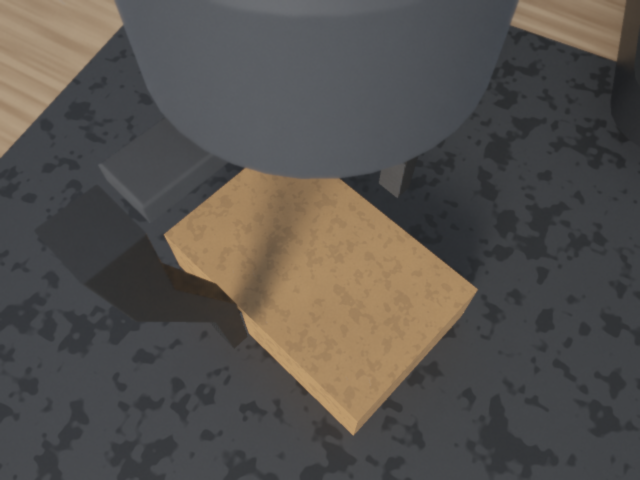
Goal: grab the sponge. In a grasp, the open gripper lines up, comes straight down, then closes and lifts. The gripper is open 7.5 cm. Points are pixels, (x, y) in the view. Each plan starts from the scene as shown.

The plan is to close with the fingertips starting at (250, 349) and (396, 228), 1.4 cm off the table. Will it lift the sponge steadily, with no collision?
Yes

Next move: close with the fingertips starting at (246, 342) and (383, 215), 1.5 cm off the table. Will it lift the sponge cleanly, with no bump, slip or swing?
Yes.

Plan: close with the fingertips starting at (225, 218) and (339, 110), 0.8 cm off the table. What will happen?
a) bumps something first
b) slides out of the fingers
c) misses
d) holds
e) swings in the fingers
a

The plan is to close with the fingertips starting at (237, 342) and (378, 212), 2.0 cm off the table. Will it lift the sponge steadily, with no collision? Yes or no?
Yes

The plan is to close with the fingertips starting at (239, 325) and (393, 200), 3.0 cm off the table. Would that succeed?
No

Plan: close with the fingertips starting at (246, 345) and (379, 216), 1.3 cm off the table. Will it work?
Yes.

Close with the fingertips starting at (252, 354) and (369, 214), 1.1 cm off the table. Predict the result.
It's held firmly, and lifts cleanly.

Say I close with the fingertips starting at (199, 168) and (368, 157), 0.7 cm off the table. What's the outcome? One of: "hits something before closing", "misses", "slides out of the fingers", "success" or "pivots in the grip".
slides out of the fingers

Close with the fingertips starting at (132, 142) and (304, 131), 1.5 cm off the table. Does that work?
No

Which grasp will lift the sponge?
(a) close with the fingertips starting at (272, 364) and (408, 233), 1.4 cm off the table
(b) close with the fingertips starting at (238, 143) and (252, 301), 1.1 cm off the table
(a)
